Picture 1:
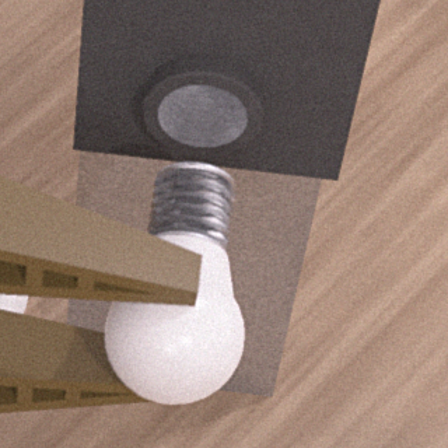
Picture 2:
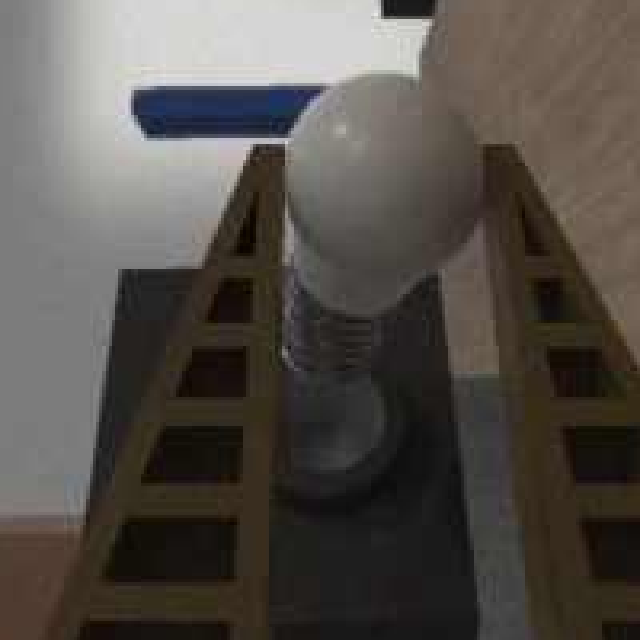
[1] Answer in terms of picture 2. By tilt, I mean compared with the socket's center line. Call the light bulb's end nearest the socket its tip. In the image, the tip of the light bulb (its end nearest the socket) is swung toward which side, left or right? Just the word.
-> left
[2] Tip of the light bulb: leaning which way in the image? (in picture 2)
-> Left
